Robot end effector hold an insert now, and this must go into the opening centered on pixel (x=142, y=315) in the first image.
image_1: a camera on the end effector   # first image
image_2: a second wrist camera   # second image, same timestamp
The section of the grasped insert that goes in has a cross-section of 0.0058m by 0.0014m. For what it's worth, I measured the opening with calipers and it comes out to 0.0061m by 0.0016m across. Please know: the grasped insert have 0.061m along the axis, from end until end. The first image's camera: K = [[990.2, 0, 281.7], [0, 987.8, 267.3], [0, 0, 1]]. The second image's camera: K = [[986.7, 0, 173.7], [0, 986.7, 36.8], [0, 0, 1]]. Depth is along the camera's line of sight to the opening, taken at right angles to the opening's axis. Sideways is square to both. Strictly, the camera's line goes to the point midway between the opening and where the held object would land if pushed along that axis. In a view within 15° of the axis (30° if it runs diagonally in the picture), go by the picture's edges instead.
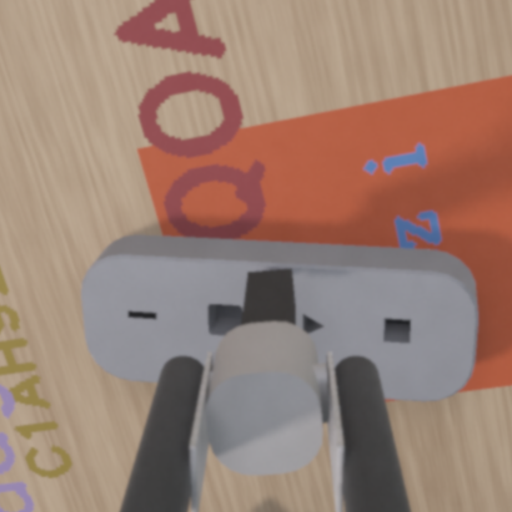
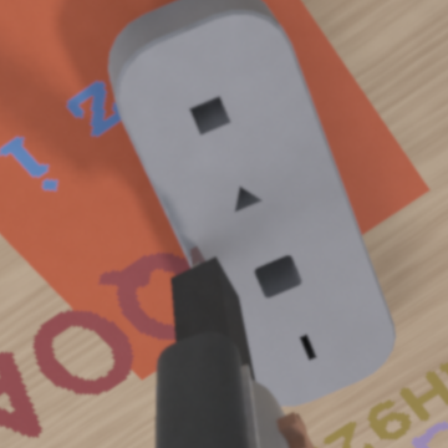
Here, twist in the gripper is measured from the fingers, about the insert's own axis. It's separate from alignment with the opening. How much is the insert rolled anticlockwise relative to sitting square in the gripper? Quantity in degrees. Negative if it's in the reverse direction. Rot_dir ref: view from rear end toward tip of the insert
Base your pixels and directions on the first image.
5
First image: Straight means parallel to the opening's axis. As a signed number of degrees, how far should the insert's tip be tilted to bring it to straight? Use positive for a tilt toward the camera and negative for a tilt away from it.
+7°
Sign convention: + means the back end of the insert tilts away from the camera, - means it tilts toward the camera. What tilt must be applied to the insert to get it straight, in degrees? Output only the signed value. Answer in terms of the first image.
+7
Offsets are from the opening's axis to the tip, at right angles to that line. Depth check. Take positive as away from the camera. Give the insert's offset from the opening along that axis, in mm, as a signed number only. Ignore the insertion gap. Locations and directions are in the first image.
-22
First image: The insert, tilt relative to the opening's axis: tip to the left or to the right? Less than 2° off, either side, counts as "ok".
left
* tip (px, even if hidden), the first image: [272, 275]
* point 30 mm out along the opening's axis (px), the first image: [96, 388]
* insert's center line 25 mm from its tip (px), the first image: [270, 323]
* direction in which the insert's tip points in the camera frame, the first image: [0.01, -0.33, 0.94]
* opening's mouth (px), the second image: [308, 347]
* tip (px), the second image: [201, 260]
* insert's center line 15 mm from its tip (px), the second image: [208, 309]
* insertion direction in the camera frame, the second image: [-0.16, -0.38, 0.91]
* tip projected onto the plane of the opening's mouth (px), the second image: [200, 258]
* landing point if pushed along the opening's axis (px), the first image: [273, 273]
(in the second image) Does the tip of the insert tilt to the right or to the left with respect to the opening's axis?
right
